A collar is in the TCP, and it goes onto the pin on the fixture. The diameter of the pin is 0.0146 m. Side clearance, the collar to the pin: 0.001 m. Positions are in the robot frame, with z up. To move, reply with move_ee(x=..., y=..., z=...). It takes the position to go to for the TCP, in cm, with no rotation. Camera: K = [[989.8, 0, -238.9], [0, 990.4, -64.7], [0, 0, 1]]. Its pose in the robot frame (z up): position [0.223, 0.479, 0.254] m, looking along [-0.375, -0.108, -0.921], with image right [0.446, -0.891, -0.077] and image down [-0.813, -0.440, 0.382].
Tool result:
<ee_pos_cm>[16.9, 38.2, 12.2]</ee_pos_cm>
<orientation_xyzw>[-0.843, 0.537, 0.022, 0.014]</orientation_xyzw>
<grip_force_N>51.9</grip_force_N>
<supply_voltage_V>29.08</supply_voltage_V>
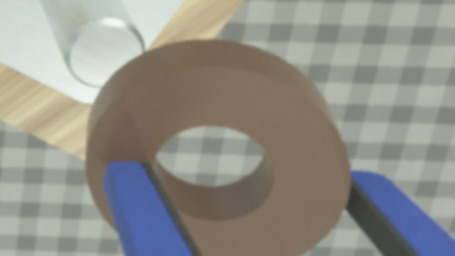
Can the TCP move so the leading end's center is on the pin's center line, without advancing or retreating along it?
move_ee(x=16.5, y=39.1, z=12.2)

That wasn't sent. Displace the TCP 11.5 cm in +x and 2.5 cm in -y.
move_ee(x=28.4, y=35.7, z=12.2)
